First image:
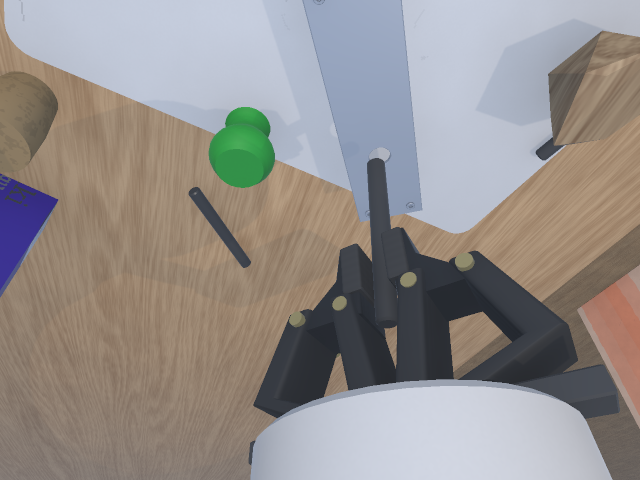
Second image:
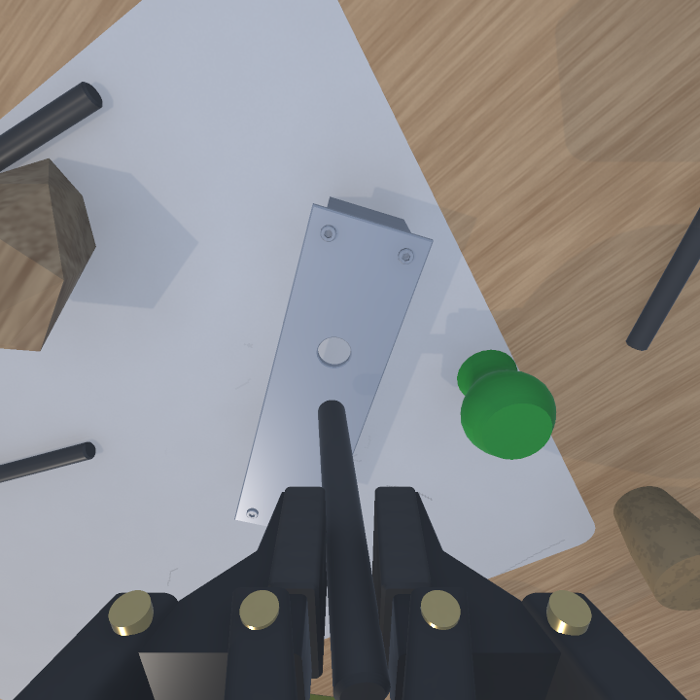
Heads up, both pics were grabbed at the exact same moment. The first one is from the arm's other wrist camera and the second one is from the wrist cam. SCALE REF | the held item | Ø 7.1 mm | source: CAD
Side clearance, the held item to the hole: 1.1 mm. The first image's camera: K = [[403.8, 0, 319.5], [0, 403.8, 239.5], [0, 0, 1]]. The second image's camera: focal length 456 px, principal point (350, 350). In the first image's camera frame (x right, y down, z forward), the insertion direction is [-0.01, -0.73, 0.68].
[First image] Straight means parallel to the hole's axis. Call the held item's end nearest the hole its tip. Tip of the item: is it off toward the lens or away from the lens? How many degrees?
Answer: Toward the lens, 5°
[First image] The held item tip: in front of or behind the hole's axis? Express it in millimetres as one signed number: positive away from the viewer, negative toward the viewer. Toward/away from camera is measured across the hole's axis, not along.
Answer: -9
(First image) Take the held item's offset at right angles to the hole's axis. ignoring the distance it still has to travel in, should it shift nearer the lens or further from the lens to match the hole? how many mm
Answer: further from the lens, 9 mm
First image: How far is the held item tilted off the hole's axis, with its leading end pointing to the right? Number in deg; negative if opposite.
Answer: 4
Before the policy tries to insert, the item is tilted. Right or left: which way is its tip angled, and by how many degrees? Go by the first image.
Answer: Right, 4 degrees
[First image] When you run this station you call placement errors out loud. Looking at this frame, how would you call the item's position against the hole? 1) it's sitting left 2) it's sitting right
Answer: 1
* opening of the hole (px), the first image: (379, 157)
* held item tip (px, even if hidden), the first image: (375, 163)
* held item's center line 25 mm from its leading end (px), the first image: (379, 211)
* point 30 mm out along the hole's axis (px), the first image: (388, 203)
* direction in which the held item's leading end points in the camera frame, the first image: [0.03, -0.80, 0.60]
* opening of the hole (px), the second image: (334, 352)
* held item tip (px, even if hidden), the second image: (331, 410)
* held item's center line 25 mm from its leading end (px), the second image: (338, 471)
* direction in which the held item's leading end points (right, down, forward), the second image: [-0.09, -0.38, 0.92]
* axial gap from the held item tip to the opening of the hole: 15 mm
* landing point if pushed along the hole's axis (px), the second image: (333, 380)
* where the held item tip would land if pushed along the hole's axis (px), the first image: (371, 141)
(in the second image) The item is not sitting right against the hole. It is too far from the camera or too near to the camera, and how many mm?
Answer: Too far from the camera, by 9 mm.
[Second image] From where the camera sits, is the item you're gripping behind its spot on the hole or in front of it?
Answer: Behind
